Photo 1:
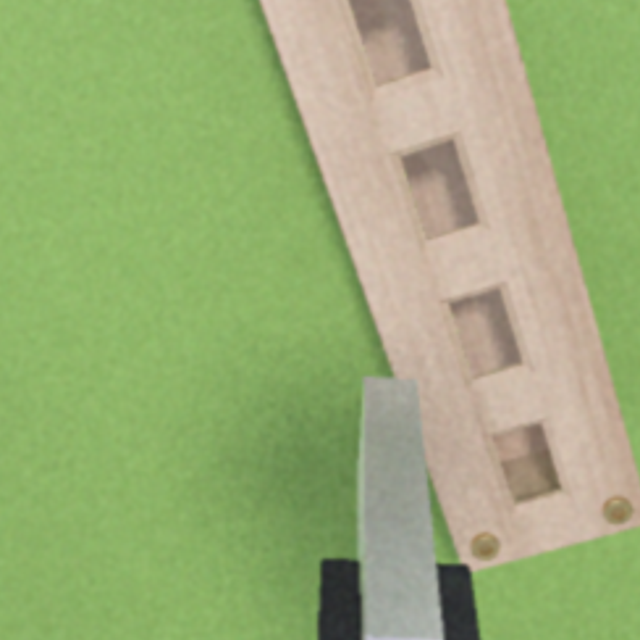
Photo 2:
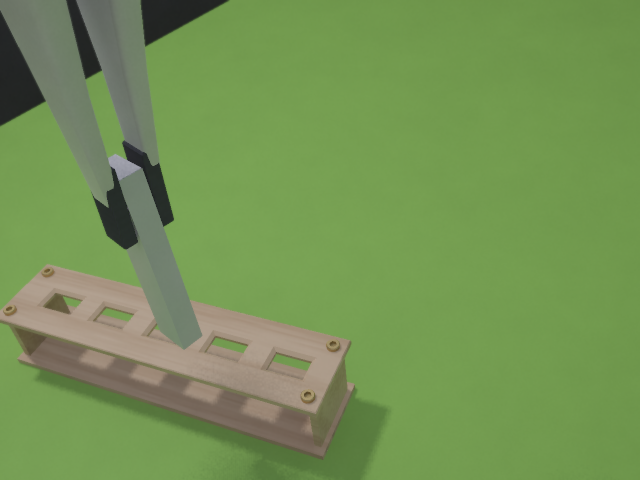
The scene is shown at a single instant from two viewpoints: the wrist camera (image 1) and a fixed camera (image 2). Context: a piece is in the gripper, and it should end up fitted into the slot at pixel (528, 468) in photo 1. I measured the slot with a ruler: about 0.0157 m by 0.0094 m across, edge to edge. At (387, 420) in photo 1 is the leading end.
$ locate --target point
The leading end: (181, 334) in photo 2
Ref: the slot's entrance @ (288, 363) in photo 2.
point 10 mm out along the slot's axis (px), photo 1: (535, 497)
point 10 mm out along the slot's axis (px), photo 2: (285, 346)
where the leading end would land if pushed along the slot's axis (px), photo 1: (383, 350)
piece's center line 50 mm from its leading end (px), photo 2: (139, 225)
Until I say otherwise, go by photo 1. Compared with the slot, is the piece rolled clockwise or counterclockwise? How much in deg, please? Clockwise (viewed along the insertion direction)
clockwise, 22°
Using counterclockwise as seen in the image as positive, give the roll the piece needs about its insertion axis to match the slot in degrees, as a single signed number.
22
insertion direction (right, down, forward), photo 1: [0.02, -0.45, 0.89]
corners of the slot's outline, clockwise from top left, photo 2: (275, 349), (311, 359), (302, 377), (265, 367)
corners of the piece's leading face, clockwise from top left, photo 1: (363, 376), (417, 379), (410, 463), (358, 460)
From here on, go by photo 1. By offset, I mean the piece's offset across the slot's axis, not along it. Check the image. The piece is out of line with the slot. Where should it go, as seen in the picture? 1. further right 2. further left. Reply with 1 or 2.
1
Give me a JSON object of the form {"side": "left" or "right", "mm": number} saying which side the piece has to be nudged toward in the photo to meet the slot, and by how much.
{"side": "right", "mm": 22.6}
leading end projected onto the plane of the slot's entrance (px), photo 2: (196, 378)
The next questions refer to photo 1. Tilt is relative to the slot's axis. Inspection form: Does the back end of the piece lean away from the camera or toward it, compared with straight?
The back end leans 4° toward the camera.
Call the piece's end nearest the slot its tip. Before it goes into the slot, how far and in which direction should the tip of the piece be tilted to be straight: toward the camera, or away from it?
4° toward the camera
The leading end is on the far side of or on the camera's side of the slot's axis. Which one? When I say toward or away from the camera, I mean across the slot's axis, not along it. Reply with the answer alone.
camera's side
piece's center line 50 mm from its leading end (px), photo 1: (395, 588)
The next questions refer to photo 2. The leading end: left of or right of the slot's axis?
left
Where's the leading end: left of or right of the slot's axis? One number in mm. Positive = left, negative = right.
35.9
